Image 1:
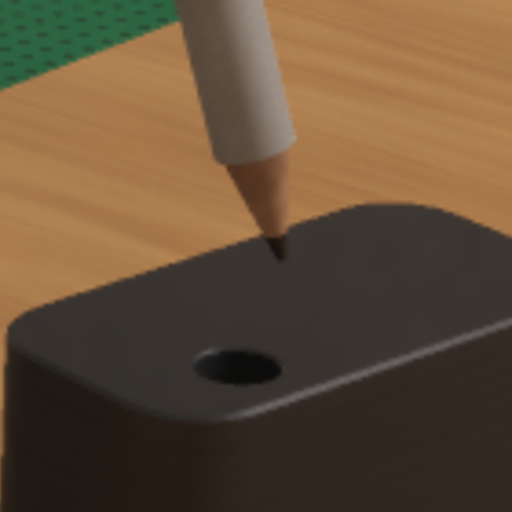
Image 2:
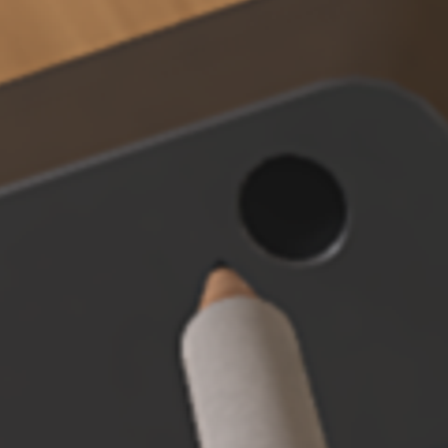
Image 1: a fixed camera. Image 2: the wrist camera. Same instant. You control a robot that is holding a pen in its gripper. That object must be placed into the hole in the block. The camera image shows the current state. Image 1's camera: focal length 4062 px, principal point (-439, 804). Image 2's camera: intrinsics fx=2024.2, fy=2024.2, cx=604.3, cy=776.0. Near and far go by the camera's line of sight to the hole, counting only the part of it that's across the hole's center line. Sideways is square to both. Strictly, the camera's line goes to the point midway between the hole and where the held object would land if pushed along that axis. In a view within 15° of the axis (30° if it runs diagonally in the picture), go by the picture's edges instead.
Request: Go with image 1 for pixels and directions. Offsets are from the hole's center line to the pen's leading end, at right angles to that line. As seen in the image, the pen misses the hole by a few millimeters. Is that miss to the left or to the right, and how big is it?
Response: To the right, 4.5 mm
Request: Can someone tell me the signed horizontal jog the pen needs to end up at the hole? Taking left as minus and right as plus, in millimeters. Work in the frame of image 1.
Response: -4.5 mm
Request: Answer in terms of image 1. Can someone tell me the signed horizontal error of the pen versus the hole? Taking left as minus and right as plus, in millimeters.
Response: +4.5 mm
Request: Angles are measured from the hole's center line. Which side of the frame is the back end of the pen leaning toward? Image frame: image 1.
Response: Left
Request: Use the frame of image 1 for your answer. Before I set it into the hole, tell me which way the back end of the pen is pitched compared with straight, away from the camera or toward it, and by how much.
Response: Away from the camera by 2°
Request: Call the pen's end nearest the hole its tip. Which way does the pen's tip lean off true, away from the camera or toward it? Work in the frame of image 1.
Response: Toward
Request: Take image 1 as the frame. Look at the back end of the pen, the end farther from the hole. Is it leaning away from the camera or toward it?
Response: Away
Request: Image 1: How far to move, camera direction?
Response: 3.3 mm toward the camera.
